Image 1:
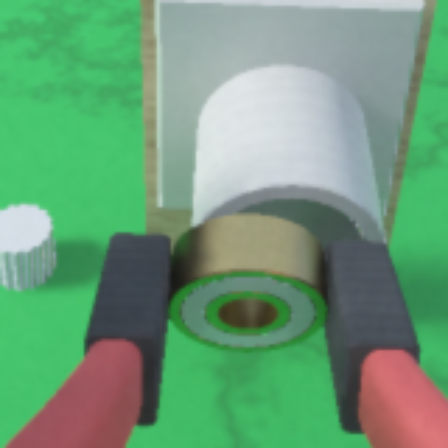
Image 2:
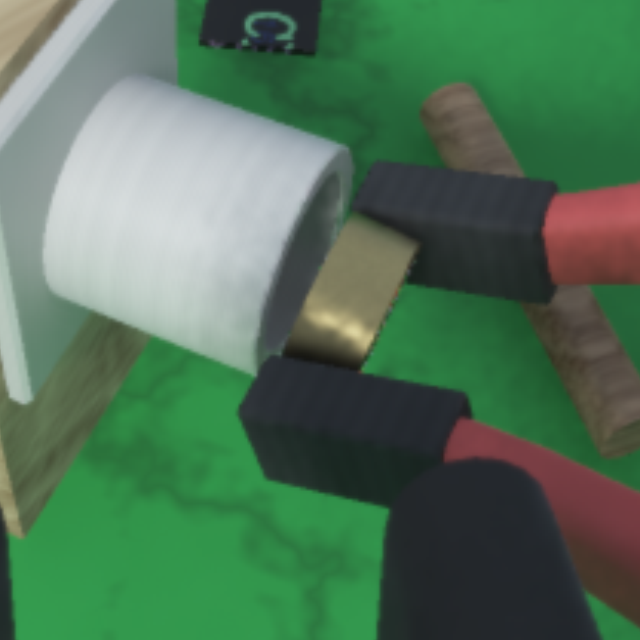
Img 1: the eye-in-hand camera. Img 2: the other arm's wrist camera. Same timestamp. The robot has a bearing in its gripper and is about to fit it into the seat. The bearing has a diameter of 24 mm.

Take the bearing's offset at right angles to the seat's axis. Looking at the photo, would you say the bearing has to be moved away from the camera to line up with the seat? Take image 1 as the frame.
Yes
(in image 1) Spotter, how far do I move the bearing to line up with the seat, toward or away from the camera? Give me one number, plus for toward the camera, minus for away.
-3.4 mm
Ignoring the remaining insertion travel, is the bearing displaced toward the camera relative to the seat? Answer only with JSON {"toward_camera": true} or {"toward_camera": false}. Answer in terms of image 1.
{"toward_camera": true}
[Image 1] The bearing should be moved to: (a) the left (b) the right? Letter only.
b
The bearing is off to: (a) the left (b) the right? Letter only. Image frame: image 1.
a
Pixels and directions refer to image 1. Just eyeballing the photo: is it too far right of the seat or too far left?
It's too far left.
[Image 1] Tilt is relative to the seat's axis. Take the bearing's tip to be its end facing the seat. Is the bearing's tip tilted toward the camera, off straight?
Yes.
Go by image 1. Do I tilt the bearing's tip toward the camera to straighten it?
No.
